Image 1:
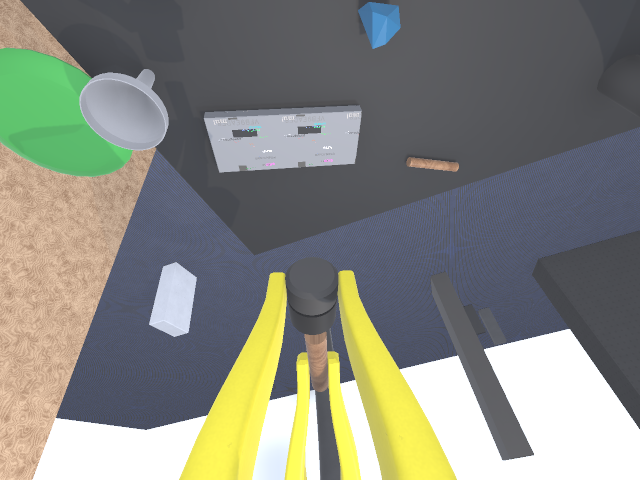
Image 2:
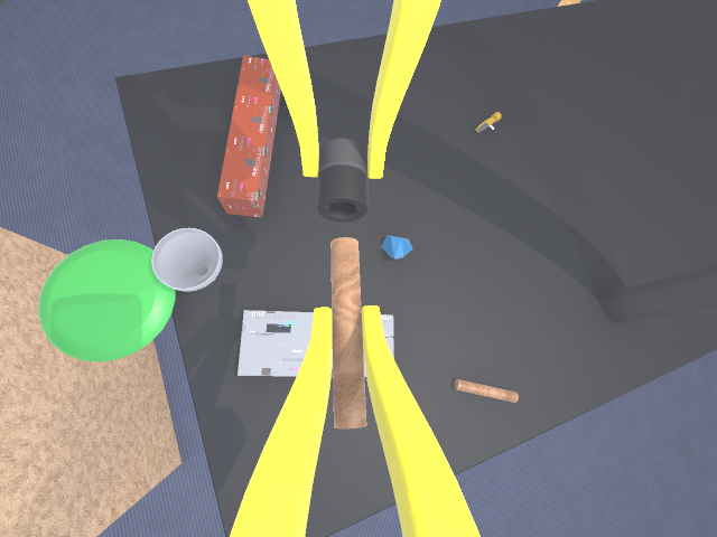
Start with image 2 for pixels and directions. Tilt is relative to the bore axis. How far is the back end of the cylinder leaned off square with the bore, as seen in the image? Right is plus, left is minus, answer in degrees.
2.3°

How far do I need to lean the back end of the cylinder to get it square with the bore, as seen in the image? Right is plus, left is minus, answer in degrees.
-2.3°

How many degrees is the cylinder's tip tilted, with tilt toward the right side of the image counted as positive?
-2.3°

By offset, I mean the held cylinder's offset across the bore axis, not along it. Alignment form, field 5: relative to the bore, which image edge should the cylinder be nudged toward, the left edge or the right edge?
Left edge

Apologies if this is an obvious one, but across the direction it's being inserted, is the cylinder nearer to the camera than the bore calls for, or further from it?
nearer

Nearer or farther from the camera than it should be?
nearer

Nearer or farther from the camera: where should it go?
farther
